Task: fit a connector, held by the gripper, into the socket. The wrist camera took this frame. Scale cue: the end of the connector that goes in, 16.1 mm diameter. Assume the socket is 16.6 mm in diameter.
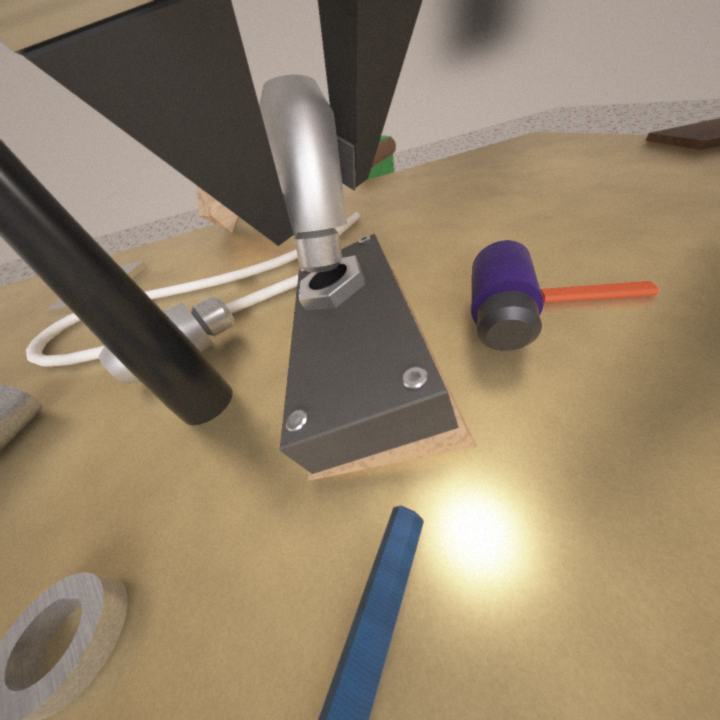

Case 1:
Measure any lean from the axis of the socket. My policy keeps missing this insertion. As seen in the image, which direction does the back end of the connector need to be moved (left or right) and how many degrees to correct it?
Left, 20 degrees
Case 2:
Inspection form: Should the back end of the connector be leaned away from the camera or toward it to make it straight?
The back end should be leaned 9° toward the camera.
